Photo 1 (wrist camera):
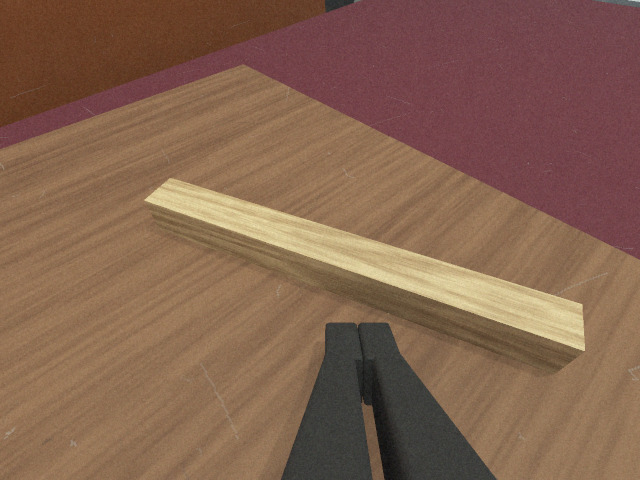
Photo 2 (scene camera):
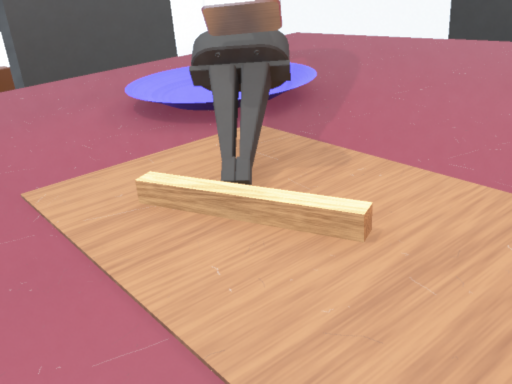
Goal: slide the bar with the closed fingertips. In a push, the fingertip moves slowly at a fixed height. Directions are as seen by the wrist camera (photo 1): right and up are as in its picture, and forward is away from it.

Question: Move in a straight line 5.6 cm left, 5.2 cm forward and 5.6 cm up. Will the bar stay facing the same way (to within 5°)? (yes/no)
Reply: no
